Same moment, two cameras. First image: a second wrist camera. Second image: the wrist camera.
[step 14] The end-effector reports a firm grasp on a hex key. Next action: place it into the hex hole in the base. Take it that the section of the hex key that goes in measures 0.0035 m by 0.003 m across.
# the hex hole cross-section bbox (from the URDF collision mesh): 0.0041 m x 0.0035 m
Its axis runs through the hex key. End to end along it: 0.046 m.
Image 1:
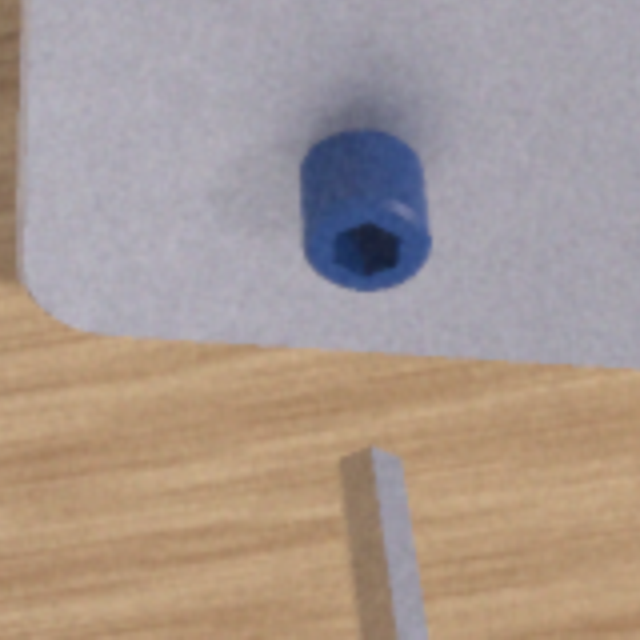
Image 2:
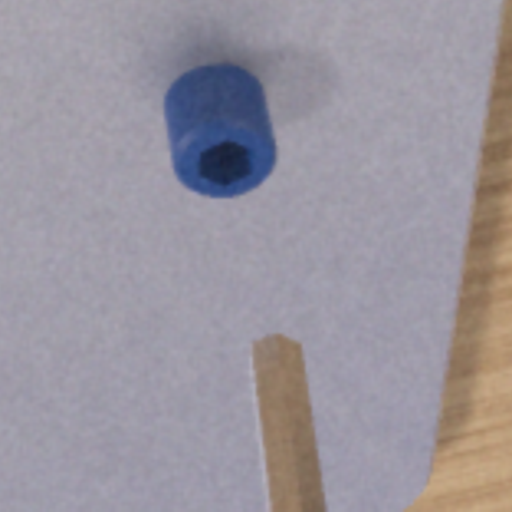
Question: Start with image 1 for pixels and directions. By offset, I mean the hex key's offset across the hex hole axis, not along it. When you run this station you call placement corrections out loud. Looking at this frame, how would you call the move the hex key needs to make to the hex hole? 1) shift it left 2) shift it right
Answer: 2

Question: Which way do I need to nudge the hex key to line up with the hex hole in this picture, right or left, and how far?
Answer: Right, 0.7 mm

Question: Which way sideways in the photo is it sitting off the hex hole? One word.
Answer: left

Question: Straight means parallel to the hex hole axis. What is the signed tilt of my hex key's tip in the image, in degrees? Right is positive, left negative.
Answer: -3°

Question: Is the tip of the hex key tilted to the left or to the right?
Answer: The tip is tilted to the left.
